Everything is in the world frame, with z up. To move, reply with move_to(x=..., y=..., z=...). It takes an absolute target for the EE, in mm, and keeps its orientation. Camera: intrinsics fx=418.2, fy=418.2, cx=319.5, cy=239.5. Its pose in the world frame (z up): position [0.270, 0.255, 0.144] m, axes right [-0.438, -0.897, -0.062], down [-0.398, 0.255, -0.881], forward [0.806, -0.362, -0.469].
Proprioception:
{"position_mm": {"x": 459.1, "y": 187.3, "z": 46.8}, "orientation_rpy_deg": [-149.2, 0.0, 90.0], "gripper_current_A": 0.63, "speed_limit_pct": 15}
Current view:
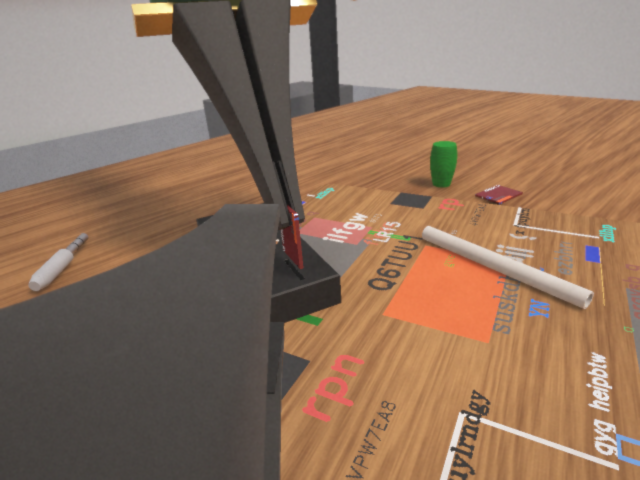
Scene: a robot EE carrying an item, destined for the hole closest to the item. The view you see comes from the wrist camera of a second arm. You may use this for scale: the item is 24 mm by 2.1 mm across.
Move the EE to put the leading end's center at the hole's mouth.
move_to(x=459.2, y=187.3, z=40.3)

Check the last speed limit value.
15%

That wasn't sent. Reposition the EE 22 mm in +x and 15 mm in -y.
move_to(x=481.1, y=172.3, z=46.8)
